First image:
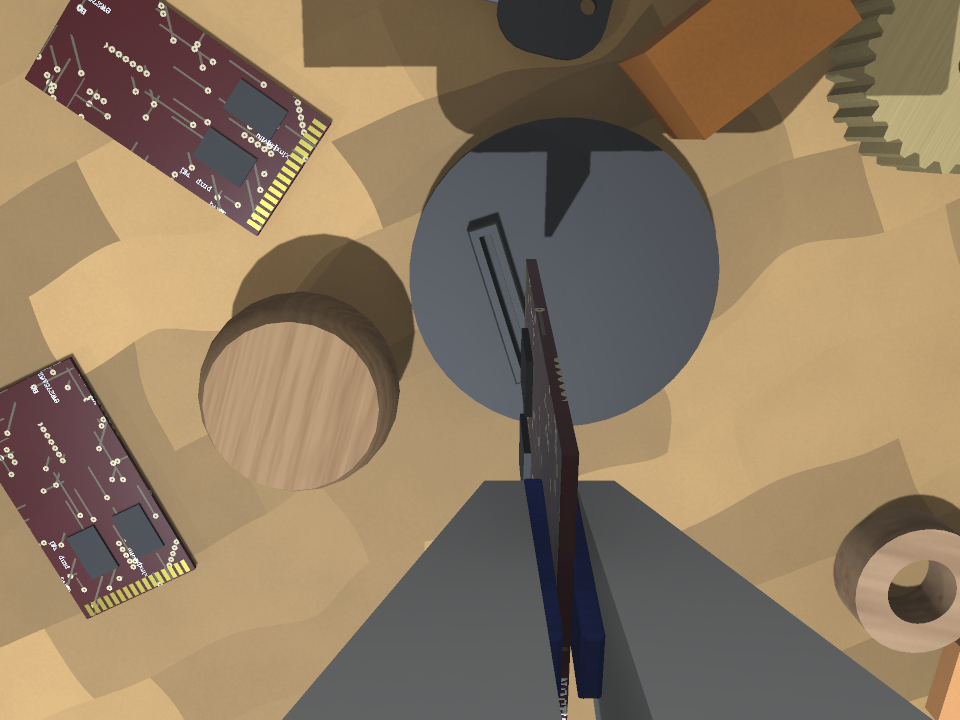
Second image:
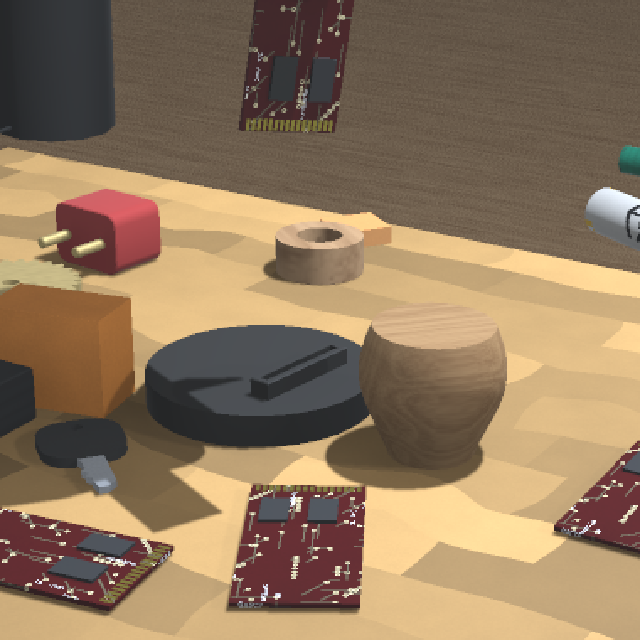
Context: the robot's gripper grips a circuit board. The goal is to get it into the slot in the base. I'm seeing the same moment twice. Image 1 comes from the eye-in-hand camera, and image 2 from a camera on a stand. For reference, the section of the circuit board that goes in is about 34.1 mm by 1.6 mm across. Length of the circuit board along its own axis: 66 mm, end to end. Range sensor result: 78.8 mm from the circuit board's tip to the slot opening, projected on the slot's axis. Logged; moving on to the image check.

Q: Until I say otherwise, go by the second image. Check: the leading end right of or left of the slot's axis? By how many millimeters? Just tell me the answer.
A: 3.5 mm left
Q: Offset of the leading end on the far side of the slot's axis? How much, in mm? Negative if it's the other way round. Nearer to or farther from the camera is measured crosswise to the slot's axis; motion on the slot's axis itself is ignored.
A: -3.5
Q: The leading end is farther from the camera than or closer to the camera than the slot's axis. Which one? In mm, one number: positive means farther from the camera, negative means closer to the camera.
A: -3.5
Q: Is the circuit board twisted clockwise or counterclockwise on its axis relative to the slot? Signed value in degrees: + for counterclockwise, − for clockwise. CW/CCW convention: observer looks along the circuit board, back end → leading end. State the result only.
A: -18
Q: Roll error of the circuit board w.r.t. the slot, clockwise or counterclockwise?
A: Clockwise
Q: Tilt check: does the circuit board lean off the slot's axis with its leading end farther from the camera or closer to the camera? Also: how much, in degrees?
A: 3° closer
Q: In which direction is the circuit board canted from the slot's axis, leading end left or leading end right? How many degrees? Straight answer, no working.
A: 8° left
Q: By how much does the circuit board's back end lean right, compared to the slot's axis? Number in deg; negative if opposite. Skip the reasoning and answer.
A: 8
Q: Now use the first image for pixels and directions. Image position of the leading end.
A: (528, 360)
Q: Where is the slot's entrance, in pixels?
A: (506, 305)
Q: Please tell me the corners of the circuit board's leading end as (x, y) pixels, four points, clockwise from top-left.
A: (525, 258), (536, 258), (531, 453), (521, 453)
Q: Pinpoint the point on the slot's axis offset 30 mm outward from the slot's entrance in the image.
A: (515, 329)
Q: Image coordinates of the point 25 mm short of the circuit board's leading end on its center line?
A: (538, 427)
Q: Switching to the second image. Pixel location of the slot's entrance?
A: (299, 361)
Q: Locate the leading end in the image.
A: (287, 131)
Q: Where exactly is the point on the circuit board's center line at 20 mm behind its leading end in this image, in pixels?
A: (296, 67)
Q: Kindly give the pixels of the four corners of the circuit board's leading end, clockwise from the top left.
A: (238, 130), (332, 131), (334, 133), (241, 131)
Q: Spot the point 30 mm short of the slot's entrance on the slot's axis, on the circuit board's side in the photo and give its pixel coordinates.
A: (299, 276)
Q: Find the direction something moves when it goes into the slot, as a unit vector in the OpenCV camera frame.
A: [-0.04, 0.93, 0.38]
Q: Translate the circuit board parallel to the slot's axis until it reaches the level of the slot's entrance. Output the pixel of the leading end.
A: (289, 366)
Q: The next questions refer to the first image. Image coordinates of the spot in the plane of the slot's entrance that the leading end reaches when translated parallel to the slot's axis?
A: (501, 285)
